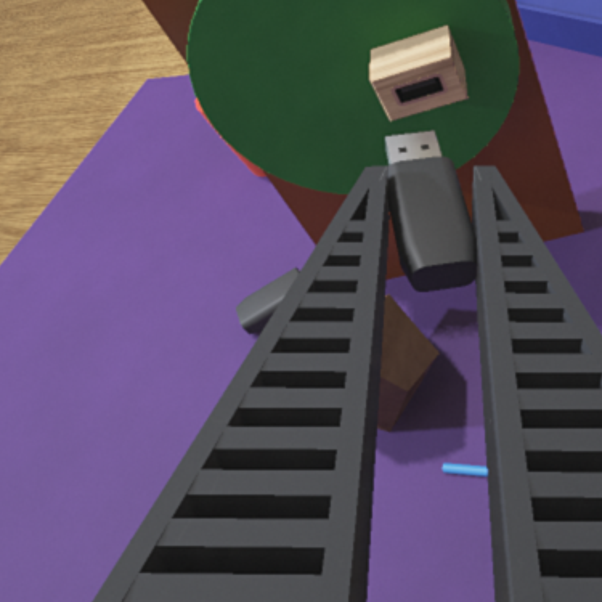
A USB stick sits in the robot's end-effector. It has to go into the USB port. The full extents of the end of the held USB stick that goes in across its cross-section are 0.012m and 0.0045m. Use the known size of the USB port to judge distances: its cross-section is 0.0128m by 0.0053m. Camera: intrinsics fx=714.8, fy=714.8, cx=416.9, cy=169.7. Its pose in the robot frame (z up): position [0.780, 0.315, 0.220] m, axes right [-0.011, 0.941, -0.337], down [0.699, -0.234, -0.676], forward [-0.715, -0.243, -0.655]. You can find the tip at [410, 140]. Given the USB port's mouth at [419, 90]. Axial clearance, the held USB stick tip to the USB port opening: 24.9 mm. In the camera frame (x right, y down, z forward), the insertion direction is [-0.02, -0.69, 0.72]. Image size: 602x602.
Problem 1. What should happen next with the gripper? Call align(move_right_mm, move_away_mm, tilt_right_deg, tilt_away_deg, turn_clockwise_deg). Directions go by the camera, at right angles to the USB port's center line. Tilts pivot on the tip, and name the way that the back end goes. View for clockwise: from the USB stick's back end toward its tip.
align(2.8, 3.9, -8, 0, -19)
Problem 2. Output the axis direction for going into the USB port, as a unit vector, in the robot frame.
[-1.00, -0.04, 0.00]
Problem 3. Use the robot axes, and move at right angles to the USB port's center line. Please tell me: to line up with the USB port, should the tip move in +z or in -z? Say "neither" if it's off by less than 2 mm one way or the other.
-z
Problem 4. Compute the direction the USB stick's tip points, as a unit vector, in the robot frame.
[-0.98, -0.18, 0.04]
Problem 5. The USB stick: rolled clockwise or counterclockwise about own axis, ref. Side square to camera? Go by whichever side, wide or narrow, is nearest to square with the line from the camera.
clockwise
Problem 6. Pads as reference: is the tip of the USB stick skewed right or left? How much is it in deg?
10.5° left
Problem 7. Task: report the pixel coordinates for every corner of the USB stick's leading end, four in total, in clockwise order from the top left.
[385, 136], [434, 130], [434, 144], [386, 150]
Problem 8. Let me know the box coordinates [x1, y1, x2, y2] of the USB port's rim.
[393, 75, 444, 103]
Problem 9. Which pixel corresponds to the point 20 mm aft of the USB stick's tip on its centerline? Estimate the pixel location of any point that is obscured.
[424, 198]
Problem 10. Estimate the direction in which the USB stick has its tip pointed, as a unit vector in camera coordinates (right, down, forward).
[-0.17, -0.67, 0.72]
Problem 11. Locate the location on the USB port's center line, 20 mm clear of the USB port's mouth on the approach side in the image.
[421, 138]
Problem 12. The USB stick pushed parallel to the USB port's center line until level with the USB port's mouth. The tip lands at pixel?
[408, 78]
